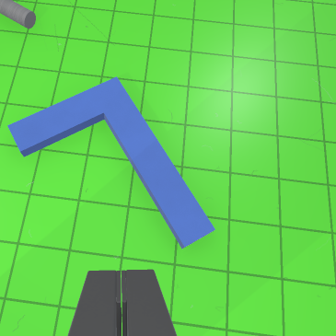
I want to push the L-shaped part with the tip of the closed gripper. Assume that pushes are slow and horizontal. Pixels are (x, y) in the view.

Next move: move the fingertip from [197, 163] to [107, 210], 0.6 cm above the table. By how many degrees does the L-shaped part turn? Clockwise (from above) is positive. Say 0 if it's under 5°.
41
